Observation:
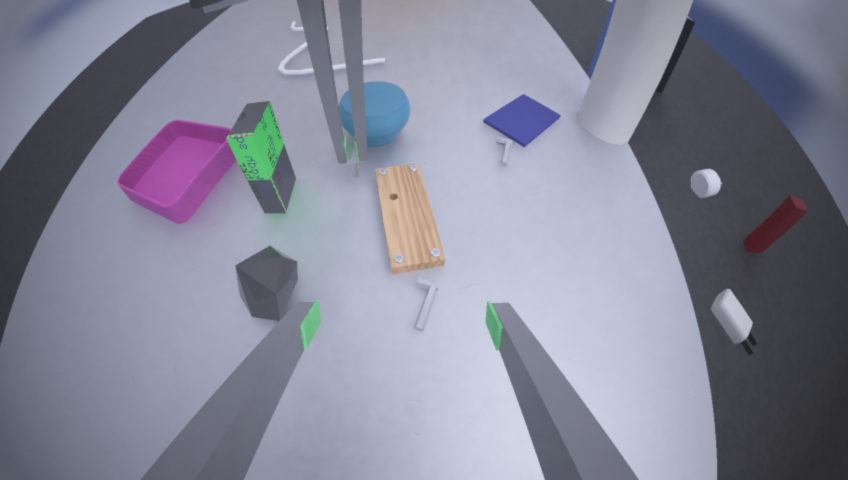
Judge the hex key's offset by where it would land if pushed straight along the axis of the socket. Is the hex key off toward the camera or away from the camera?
away from the camera

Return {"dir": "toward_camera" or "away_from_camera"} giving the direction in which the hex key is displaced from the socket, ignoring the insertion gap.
{"dir": "away_from_camera"}

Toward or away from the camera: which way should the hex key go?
Toward the camera

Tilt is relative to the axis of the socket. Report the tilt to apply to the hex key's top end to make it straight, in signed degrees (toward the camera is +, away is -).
-9°

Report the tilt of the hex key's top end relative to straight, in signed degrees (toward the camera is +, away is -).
+9°

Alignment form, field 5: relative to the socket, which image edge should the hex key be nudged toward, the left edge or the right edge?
Right edge
